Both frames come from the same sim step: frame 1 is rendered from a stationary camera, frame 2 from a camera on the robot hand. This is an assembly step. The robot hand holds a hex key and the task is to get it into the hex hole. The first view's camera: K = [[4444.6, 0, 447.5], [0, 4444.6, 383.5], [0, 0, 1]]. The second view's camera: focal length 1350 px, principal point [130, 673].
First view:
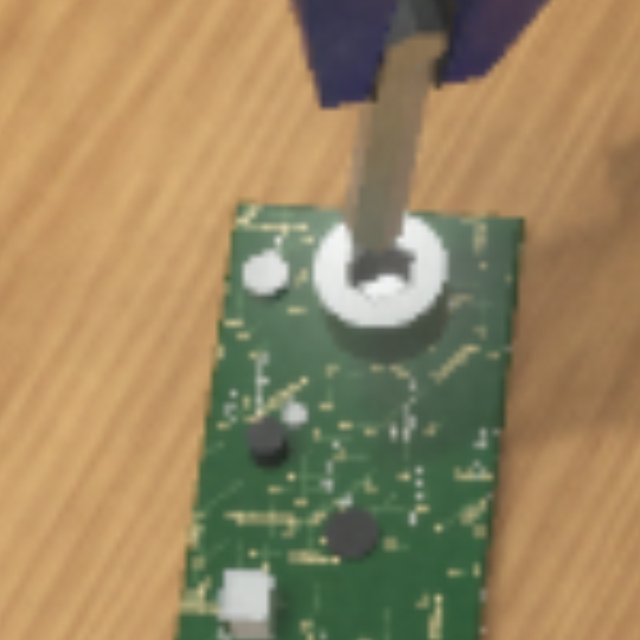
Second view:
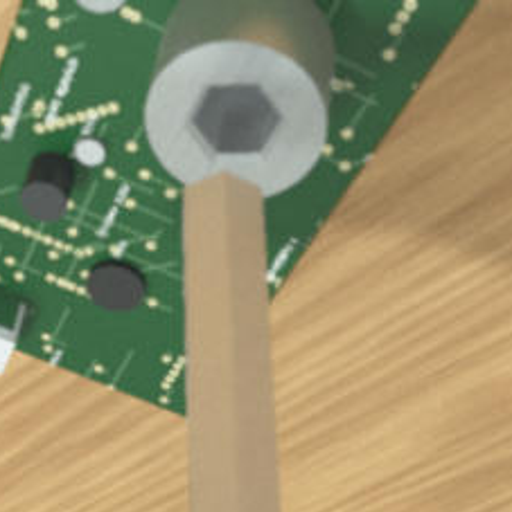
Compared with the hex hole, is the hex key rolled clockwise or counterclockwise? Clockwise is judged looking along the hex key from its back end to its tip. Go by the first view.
counterclockwise
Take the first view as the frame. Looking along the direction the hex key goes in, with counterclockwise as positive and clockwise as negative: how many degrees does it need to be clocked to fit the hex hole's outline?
-21.5°
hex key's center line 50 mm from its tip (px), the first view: [403, 42]
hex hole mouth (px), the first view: [380, 268]
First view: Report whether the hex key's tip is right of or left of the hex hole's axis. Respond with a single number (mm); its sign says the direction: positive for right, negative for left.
0.0
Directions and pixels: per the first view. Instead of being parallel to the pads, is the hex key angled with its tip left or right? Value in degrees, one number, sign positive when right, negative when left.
0.0
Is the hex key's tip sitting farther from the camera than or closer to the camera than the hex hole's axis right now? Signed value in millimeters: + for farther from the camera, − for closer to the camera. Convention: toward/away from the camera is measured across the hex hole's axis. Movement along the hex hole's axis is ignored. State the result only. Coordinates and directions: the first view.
0.0
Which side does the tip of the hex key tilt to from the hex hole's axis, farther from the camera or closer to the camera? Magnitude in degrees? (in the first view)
farther, 3.3°
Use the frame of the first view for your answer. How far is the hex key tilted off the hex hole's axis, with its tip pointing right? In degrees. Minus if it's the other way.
-9.3
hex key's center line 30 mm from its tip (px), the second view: [232, 460]
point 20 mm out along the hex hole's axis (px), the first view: [366, 196]
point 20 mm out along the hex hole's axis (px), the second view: [209, 264]
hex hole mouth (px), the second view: [235, 125]
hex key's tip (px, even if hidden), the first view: [372, 228]
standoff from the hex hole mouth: 11.3 mm
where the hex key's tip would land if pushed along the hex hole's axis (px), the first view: [379, 268]
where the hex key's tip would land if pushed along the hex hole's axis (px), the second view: [235, 124]
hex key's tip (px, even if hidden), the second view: [221, 200]
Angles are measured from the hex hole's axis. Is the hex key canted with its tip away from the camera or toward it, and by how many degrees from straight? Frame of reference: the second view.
Tip toward the camera, 3.5°
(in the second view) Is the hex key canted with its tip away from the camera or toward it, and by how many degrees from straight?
Tip toward the camera, 3.5°
